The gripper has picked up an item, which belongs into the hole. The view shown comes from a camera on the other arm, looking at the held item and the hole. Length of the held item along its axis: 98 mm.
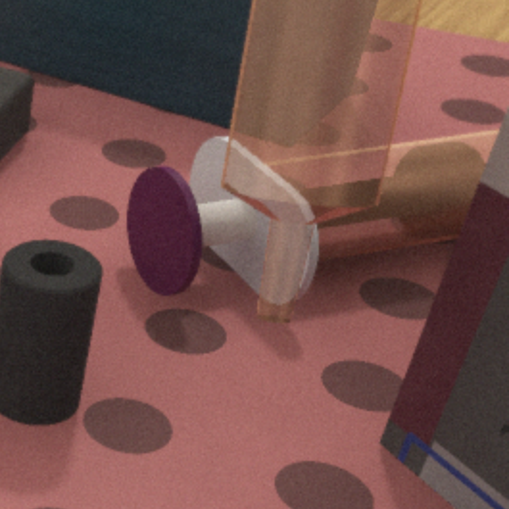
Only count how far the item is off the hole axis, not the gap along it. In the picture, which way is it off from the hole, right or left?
right

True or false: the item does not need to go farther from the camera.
False

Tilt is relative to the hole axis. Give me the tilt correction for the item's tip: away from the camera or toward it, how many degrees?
Away from the camera, 20°
